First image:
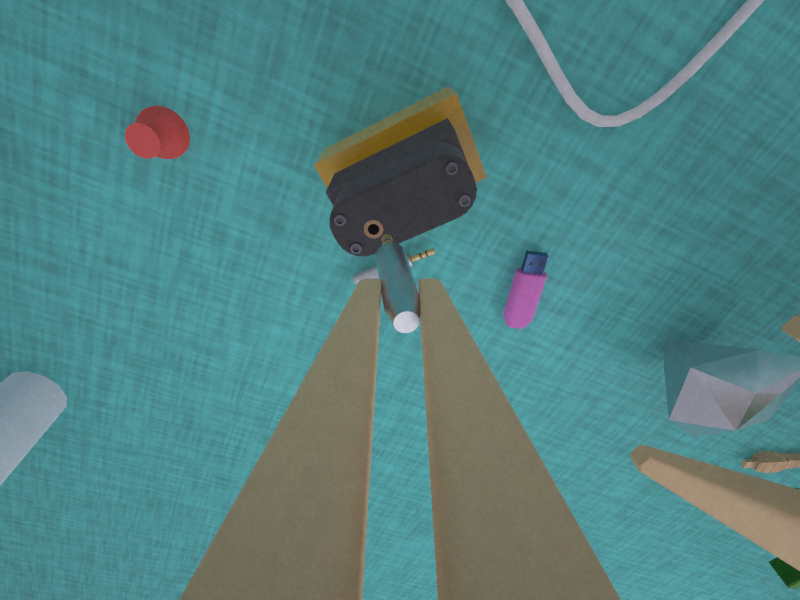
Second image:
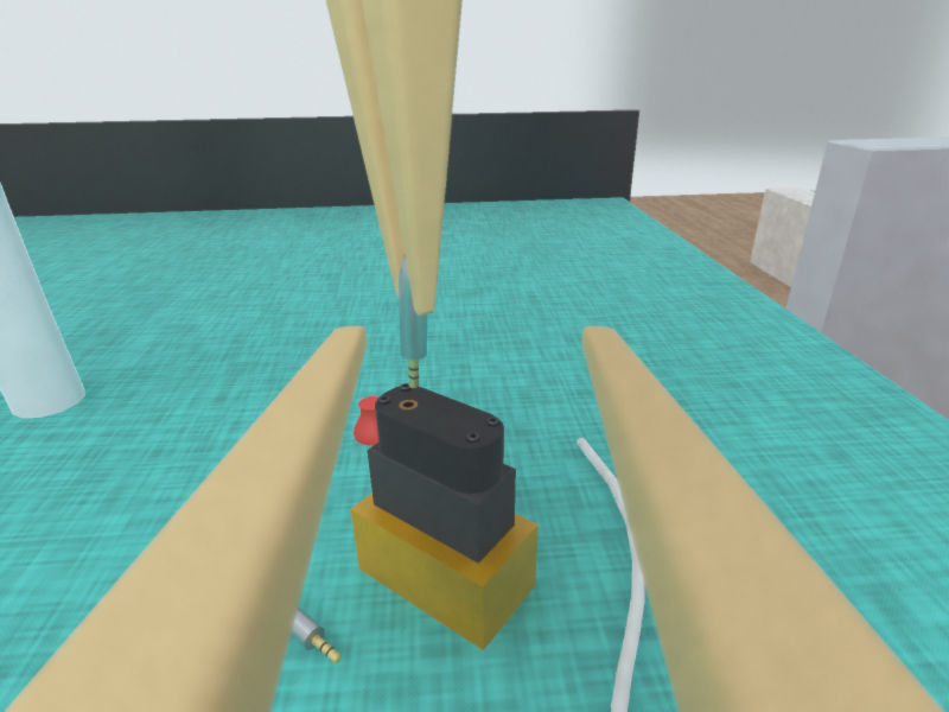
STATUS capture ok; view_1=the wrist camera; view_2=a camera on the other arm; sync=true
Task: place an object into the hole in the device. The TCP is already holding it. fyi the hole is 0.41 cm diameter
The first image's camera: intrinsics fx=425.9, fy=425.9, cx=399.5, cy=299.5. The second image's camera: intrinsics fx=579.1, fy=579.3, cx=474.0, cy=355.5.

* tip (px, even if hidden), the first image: (386, 238)
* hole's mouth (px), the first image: (373, 229)
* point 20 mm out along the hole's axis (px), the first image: (370, 254)
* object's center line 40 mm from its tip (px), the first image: (401, 301)
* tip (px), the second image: (414, 386)
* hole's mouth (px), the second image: (408, 404)
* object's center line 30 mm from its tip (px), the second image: (413, 311)
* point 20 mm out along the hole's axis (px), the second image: (404, 356)
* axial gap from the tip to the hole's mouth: 1.00 cm
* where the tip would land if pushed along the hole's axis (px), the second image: (415, 410)
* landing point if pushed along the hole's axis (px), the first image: (387, 227)

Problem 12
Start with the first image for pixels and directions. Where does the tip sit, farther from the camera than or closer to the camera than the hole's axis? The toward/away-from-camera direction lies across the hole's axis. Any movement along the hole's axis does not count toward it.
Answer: closer

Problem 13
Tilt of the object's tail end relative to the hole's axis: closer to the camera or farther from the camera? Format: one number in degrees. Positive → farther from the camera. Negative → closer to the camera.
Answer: -1

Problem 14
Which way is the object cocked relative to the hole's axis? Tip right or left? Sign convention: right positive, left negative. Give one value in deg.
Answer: -7

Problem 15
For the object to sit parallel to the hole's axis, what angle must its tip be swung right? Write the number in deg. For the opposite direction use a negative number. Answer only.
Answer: 7

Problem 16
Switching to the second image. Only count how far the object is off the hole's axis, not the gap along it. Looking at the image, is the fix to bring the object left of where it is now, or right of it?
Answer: The fix is to bring it left.

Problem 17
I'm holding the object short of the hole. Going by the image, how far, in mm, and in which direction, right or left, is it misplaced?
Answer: 2.5 mm, right
